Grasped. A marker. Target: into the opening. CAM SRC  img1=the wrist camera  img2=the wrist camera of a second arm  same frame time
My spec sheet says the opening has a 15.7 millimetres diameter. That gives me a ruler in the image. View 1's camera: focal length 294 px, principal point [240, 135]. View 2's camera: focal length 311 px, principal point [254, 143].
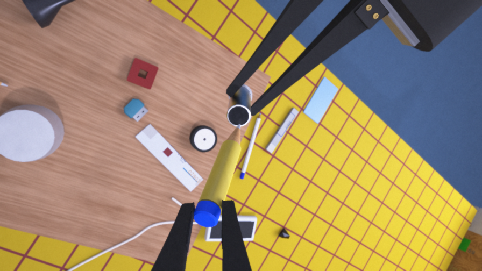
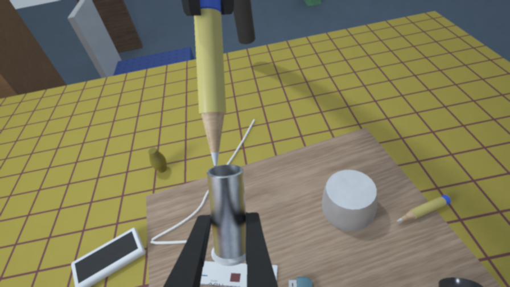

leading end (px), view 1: [239, 124]
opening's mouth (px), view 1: [238, 116]
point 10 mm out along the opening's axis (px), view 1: [238, 121]
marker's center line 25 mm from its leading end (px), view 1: [231, 146]
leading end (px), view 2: [215, 165]
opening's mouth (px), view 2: [225, 170]
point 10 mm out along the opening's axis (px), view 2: [223, 151]
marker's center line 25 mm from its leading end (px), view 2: [213, 116]
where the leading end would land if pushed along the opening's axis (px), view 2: [215, 167]
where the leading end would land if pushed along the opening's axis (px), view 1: [239, 123]
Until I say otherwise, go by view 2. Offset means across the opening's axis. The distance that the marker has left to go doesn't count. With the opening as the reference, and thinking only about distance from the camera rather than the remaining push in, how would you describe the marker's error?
Further from the camera than the target
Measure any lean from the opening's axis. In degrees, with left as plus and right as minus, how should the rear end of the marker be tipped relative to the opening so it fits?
+2°
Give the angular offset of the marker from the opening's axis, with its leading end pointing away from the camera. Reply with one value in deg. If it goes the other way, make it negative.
-16
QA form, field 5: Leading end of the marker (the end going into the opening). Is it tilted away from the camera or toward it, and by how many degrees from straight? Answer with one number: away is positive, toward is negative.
-16°
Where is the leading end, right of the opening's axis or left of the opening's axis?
left
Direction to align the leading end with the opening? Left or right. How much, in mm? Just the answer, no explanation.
4.5 mm right
